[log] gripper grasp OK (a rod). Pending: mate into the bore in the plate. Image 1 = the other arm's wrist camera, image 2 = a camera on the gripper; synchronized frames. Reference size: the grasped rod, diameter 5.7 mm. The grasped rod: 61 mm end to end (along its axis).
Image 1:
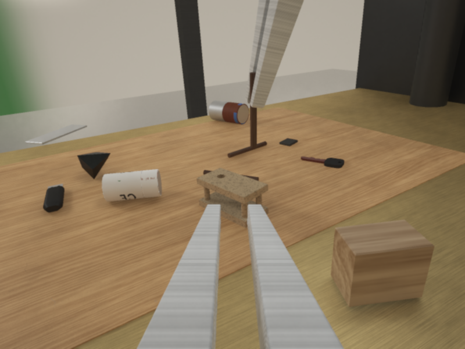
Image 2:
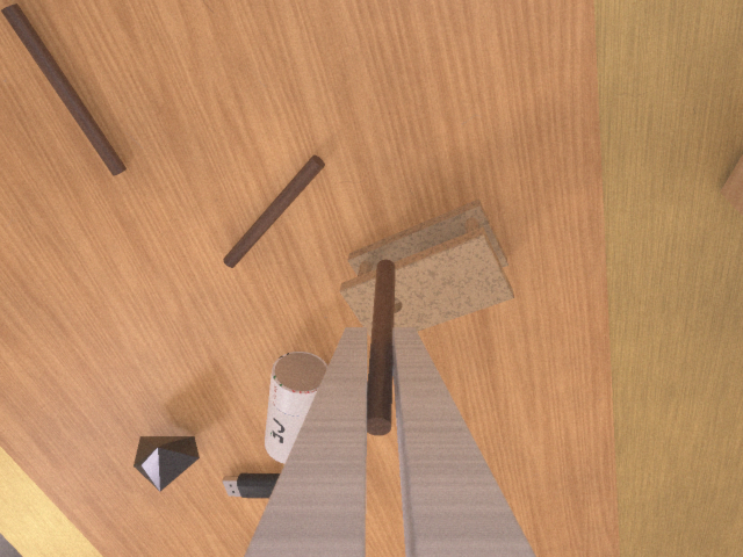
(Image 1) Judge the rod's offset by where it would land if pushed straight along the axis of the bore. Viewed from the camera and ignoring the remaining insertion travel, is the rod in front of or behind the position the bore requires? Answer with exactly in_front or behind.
behind
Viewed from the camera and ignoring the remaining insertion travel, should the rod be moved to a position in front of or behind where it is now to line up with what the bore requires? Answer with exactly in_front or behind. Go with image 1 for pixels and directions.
in_front
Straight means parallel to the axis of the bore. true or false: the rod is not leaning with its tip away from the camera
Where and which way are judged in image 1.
false
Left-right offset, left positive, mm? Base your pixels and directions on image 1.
-29.2 mm
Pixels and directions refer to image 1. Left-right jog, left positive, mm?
29.2 mm
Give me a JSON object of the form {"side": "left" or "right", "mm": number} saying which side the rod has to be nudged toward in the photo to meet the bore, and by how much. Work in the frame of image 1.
{"side": "left", "mm": 29.2}
